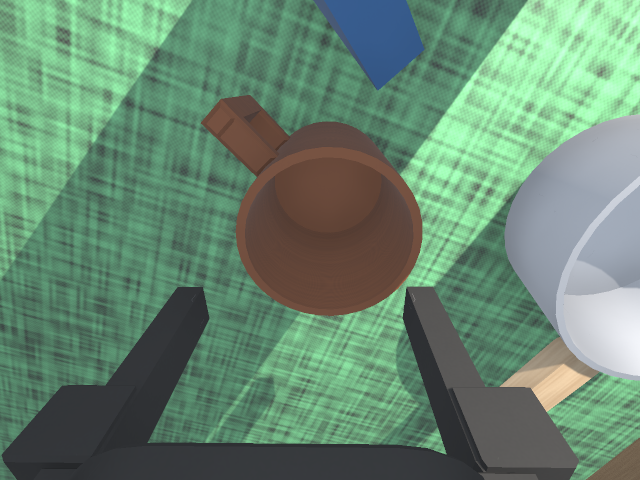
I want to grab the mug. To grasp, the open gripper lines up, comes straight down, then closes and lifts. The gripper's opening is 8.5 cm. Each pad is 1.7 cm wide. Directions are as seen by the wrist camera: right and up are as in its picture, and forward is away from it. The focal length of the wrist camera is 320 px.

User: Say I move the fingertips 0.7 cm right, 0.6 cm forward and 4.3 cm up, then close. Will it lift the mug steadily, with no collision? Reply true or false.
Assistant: true

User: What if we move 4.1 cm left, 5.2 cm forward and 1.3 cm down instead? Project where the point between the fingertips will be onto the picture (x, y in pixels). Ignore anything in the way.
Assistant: (239, 306)

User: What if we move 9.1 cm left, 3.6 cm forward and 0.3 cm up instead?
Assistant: (140, 283)

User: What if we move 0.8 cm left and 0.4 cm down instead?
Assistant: (286, 310)
